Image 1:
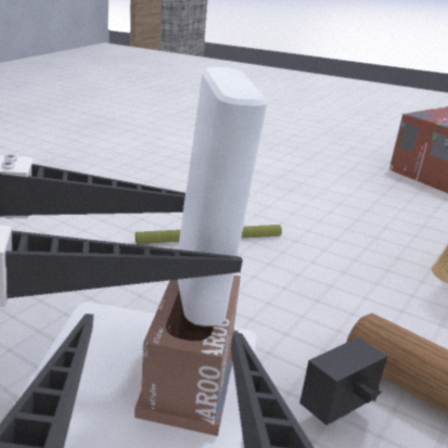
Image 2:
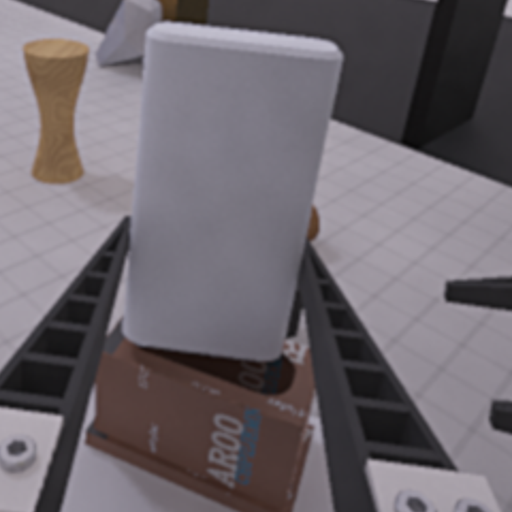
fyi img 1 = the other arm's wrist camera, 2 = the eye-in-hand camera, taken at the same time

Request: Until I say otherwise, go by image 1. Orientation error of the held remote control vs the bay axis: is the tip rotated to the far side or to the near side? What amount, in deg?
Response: 1° to the far side
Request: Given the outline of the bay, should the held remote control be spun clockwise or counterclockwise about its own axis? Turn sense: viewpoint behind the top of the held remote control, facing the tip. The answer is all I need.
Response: clockwise
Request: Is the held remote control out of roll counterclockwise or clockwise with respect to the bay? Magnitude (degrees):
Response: 18° counterclockwise
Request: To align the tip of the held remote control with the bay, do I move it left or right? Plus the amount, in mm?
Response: 0 mm
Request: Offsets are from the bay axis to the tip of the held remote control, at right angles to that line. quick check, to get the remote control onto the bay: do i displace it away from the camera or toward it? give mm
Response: toward the camera, 3 mm
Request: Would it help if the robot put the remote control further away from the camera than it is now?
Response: No
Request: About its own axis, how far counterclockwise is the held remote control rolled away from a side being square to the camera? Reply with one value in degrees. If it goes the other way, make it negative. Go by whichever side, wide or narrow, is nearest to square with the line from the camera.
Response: 13
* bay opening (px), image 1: [196, 305]
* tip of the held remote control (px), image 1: [198, 294]
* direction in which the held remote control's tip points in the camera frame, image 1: [-0.07, 0.86, 0.50]
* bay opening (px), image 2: [212, 350]
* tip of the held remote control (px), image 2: [201, 337]
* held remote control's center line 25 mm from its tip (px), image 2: [212, 262]
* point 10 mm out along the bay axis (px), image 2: [215, 323]
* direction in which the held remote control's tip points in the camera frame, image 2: [-0.10, 0.92, 0.38]
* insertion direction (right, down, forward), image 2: [-0.07, 0.90, 0.43]
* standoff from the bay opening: 3 mm
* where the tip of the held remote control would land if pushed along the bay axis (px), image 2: [200, 346]
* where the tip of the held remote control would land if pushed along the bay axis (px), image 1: [197, 301]
